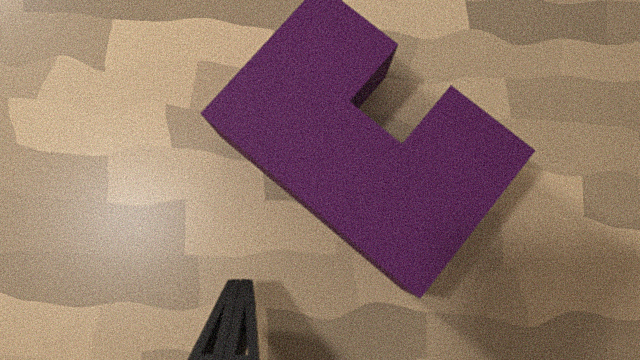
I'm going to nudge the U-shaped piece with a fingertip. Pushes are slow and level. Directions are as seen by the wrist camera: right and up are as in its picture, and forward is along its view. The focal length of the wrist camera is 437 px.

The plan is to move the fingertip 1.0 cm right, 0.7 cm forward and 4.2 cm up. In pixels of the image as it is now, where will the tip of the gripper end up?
(280, 143)

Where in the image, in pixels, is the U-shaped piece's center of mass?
(359, 146)

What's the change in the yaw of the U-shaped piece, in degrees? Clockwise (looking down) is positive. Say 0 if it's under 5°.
18

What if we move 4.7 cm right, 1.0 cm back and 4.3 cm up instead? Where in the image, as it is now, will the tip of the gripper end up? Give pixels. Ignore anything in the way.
(422, 131)
